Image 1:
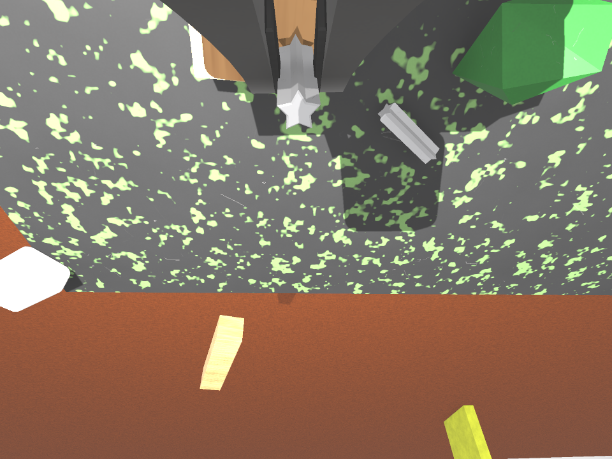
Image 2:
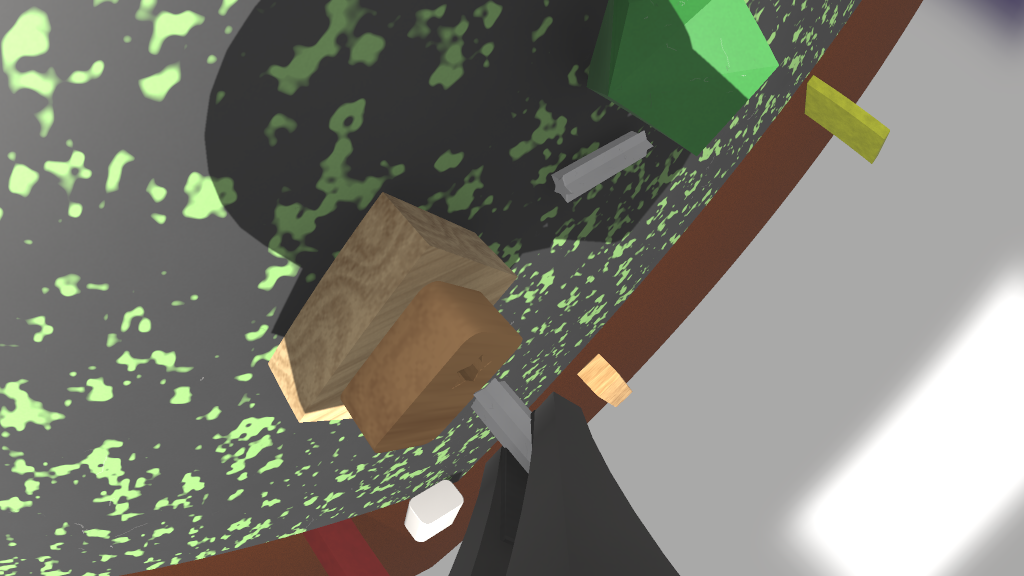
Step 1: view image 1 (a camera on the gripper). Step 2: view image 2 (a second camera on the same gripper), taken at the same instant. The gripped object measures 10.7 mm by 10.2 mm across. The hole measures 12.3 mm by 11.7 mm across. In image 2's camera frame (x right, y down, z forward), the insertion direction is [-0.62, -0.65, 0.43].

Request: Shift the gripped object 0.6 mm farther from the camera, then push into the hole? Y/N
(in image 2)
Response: No. Roll the gripped object 7° clockwise, as seen from its rear end. Then make that move, and slide it straight in.
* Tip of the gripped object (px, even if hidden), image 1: [295, 52]
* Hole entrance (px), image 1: [295, 47]
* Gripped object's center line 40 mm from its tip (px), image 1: [298, 111]
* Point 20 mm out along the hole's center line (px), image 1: [296, 71]
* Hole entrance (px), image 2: [471, 371]
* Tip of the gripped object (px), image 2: [485, 390]
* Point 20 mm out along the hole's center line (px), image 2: [521, 431]
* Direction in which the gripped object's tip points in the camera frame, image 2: [-0.62, -0.65, 0.43]
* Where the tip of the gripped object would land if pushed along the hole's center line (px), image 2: [470, 371]
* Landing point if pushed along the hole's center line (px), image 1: [295, 45]
